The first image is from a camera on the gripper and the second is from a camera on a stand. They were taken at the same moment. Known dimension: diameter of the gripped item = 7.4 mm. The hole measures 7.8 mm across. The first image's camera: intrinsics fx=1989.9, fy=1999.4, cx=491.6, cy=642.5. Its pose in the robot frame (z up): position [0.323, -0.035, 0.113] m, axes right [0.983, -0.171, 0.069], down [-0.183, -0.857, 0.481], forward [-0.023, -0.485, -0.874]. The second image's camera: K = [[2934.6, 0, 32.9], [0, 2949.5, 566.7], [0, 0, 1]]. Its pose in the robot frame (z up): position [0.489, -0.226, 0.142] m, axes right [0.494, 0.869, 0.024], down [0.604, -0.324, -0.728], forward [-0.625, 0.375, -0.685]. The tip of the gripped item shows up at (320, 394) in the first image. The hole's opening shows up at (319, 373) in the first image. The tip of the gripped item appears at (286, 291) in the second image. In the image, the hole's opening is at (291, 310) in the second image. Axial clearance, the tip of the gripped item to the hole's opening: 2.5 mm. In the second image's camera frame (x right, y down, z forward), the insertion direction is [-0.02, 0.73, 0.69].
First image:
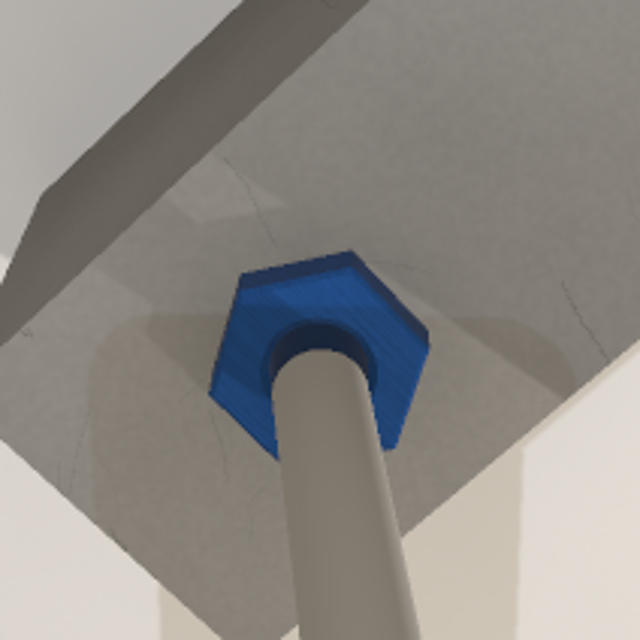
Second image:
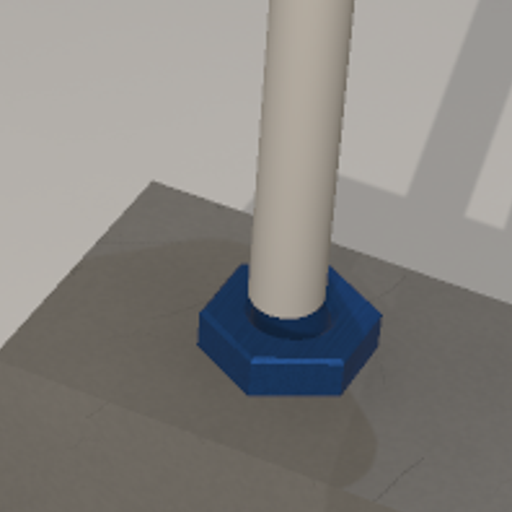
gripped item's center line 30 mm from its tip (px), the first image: (352, 591)
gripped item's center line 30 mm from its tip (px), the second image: (308, 39)
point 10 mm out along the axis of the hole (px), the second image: (300, 225)
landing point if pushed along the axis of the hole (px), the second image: (284, 312)
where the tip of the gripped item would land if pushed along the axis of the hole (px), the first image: (320, 382)
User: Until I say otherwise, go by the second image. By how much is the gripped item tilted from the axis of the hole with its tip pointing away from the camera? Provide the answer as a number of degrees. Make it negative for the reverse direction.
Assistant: 5
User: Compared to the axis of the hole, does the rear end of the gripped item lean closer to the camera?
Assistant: yes
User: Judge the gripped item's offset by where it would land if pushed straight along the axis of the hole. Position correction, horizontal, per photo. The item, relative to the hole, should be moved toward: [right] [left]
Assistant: Right
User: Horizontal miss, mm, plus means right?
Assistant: -1 mm
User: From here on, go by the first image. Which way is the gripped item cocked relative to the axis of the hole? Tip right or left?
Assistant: left
